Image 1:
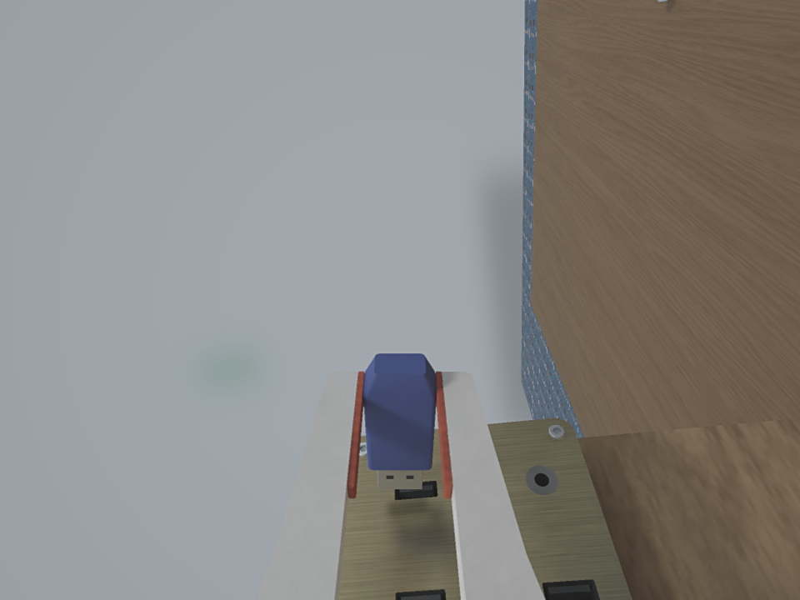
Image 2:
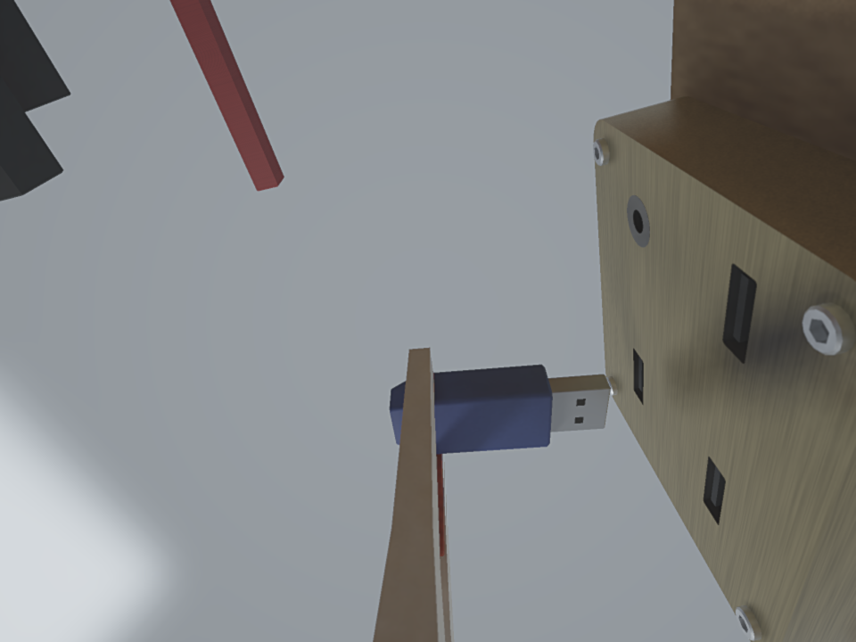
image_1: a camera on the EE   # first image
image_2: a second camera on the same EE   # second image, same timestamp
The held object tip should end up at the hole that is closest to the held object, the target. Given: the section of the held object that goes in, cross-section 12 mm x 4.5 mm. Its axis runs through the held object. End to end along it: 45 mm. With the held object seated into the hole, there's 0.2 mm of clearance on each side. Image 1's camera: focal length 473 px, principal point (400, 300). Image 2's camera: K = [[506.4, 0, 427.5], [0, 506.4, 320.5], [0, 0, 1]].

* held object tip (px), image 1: (399, 482)
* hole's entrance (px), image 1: (415, 490)
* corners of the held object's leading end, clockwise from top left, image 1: (378, 474), (421, 474), (422, 489), (377, 489)
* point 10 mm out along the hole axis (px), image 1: (411, 472)
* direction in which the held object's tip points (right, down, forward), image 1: [0.00, 0.81, 0.59]
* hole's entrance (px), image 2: (638, 376)
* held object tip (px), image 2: (604, 401)
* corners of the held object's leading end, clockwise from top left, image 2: (604, 373), (611, 388), (605, 429), (599, 413)
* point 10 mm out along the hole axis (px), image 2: (590, 388)
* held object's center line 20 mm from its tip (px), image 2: (509, 408)
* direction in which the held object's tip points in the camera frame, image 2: [0.99, -0.08, -0.06]
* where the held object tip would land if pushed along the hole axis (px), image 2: (640, 393)
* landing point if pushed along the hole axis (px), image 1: (403, 495)
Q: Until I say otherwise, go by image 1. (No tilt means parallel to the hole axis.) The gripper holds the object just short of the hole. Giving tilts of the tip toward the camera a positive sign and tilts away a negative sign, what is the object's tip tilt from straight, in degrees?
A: +4°
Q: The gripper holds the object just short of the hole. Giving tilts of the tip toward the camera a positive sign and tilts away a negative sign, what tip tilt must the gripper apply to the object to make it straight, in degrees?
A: -4°
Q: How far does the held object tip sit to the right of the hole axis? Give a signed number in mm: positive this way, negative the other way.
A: -3.7
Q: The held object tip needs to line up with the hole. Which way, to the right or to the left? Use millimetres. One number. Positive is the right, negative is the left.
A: 3.7
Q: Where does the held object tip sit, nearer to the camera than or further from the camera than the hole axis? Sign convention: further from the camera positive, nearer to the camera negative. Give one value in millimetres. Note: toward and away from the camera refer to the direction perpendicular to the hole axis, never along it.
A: -0.4
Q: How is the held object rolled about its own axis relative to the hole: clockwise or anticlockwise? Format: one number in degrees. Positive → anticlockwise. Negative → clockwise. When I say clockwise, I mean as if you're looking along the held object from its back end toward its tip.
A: -1
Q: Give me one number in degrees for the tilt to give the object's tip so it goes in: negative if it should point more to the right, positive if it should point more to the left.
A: -9°
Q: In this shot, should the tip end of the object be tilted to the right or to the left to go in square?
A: It should be tilted to the right.
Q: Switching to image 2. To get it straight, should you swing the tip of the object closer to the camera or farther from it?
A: closer
